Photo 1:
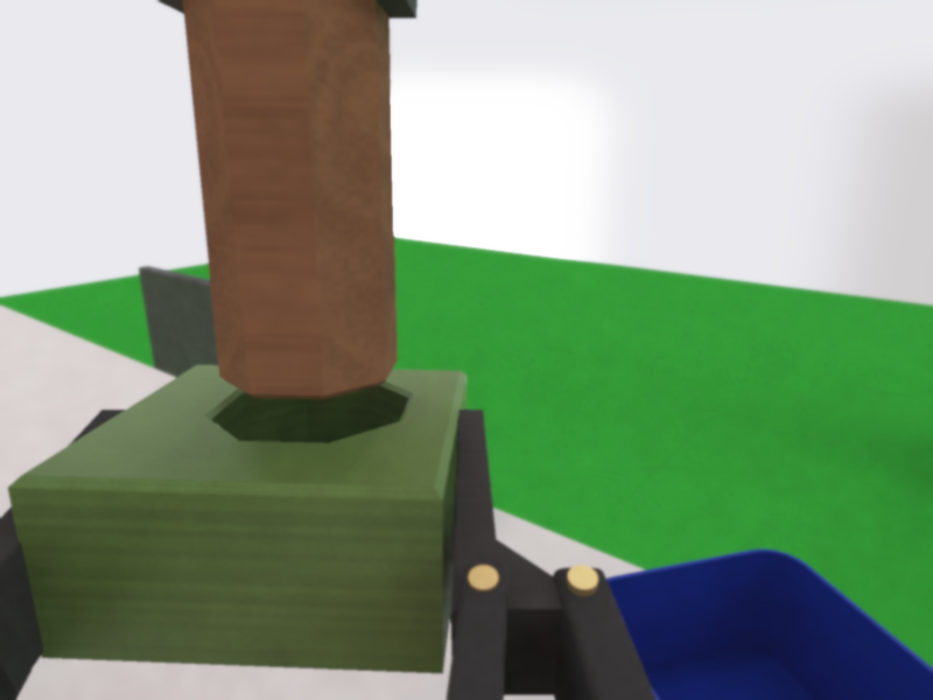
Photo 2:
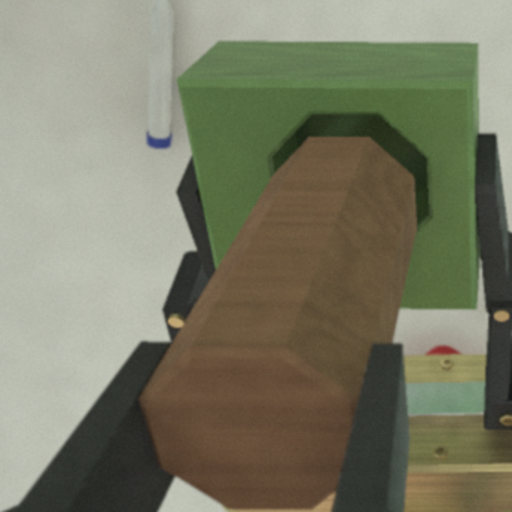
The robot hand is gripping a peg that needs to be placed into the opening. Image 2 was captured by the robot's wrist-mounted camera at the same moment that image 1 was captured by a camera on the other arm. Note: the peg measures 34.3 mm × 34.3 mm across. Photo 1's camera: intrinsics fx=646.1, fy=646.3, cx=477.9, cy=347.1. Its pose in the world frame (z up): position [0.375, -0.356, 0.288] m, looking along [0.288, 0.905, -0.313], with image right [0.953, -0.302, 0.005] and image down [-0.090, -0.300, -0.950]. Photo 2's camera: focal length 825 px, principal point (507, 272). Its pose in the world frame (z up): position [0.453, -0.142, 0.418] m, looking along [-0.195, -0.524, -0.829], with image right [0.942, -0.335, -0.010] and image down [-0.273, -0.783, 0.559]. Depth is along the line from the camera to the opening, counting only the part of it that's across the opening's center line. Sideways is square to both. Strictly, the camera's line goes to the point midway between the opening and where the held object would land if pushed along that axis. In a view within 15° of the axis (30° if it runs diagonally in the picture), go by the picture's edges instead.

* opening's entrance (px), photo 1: (314, 403)
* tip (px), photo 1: (312, 373)
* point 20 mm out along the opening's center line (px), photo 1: (309, 313)
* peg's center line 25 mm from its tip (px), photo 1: (305, 256)
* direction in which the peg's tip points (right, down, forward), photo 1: [-0.01, 0.96, 0.26]
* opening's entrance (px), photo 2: (351, 187)
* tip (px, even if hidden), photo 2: (347, 199)
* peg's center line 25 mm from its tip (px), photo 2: (327, 249)
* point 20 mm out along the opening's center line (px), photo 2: (337, 224)
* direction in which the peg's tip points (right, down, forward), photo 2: [0.01, -0.52, 0.86]
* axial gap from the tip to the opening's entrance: 0.7 cm
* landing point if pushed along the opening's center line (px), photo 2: (351, 187)
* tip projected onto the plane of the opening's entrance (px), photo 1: (314, 403)
